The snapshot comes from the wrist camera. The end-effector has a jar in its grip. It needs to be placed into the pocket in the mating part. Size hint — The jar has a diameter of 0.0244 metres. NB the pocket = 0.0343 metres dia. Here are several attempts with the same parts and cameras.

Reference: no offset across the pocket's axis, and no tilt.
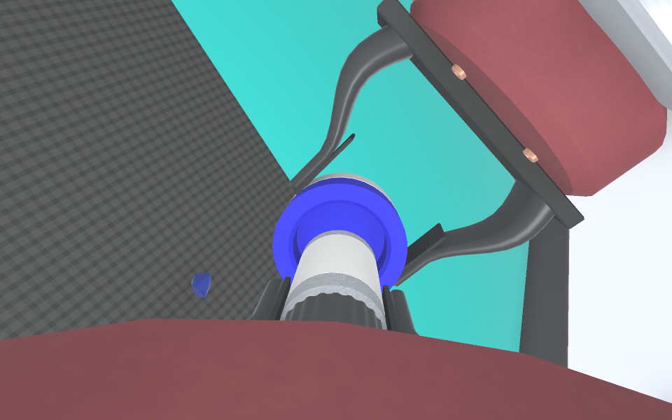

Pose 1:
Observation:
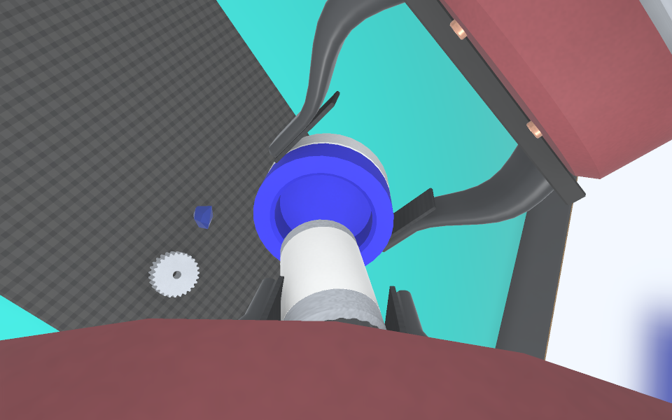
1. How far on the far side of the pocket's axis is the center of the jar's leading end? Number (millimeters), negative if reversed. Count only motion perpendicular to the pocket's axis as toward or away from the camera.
+2.7
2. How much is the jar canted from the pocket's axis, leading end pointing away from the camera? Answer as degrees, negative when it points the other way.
+2
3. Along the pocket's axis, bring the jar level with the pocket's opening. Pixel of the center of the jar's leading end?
(322, 228)
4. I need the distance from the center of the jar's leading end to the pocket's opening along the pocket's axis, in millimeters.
11.9 mm

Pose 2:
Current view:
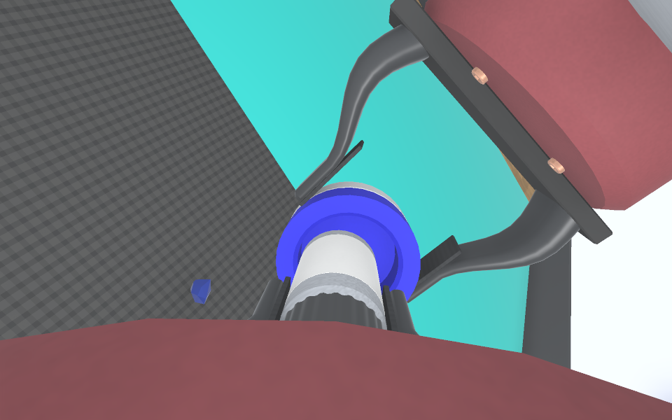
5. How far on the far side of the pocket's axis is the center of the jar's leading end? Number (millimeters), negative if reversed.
-1.8
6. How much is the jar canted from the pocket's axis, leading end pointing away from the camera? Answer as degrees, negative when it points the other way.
0
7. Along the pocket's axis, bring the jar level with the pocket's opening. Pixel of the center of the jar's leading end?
(338, 260)
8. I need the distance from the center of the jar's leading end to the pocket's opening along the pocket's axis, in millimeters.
2.5 mm

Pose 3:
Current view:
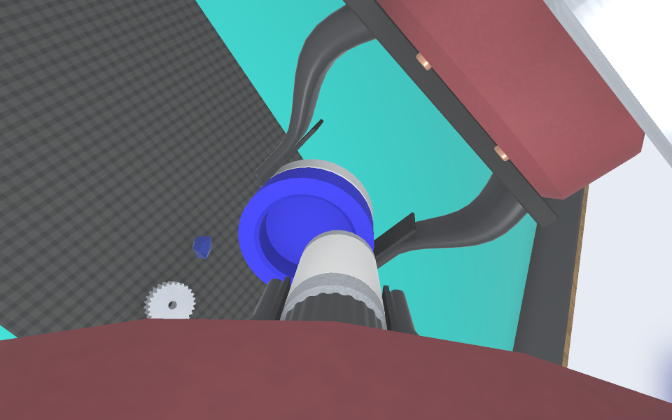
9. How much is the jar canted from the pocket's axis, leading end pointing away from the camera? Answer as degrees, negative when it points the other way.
+9
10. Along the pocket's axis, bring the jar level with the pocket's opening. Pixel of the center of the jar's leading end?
(340, 247)
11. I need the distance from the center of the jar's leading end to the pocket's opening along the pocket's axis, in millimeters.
10.0 mm

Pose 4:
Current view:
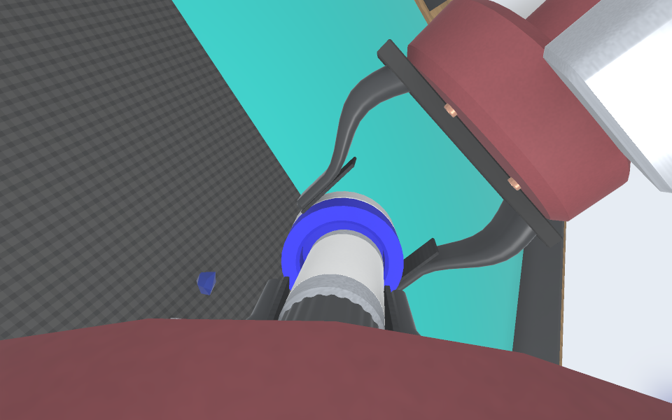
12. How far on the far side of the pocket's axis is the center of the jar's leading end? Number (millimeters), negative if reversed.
-11.4
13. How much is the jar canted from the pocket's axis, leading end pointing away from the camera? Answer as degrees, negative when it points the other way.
0
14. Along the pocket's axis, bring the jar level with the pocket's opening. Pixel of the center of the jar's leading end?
(346, 237)
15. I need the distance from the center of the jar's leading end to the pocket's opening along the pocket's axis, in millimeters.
21.7 mm
